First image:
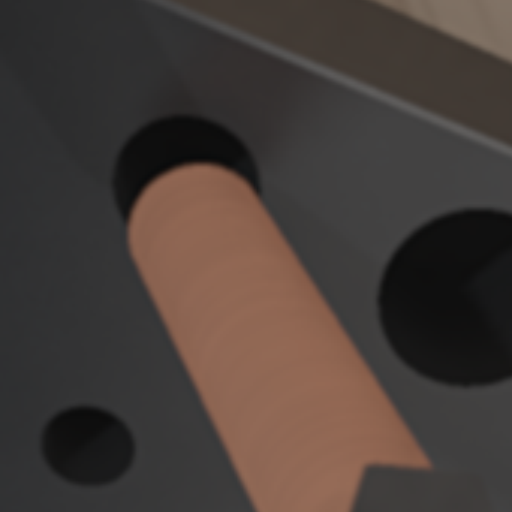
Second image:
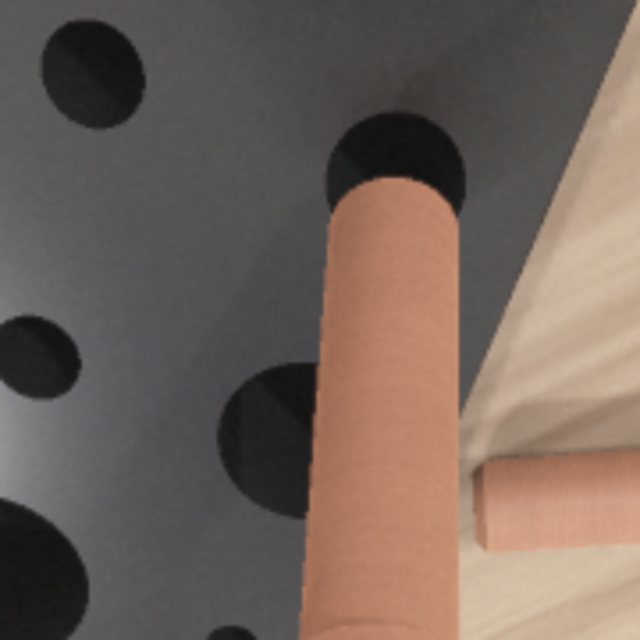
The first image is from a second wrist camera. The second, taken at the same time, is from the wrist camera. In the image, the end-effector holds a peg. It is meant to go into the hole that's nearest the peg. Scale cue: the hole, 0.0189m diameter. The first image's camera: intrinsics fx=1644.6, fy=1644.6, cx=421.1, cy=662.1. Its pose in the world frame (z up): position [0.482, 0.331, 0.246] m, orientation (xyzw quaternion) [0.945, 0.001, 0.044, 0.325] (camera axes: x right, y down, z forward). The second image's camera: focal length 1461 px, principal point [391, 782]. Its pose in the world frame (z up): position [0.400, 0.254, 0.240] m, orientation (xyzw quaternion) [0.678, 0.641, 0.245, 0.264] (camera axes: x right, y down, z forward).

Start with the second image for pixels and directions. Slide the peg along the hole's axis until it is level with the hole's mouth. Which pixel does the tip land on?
[394, 193]
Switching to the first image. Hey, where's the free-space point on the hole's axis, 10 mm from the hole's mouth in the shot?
[184, 219]
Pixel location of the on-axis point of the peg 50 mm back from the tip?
[311, 433]
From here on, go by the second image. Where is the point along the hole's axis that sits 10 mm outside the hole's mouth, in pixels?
[395, 214]
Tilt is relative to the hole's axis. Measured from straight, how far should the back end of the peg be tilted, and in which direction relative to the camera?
15°, toward the camera
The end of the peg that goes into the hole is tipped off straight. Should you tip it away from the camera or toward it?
away
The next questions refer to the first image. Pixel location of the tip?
[193, 224]
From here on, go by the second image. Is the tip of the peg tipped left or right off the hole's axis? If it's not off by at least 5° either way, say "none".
none
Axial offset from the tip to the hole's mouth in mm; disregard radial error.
11.1 mm
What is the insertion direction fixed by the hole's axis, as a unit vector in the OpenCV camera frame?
[0.01, -0.67, 0.74]
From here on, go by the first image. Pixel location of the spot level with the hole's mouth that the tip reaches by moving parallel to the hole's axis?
[195, 189]
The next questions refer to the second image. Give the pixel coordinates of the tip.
[394, 225]
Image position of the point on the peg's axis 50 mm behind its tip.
[383, 514]
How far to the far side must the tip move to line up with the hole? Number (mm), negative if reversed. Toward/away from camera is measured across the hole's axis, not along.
-1.1
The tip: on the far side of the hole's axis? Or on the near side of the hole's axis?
far side
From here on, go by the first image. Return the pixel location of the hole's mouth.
[187, 187]
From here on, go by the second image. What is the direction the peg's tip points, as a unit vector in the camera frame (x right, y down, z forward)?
[0.02, -0.84, 0.54]
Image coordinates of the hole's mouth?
[395, 185]
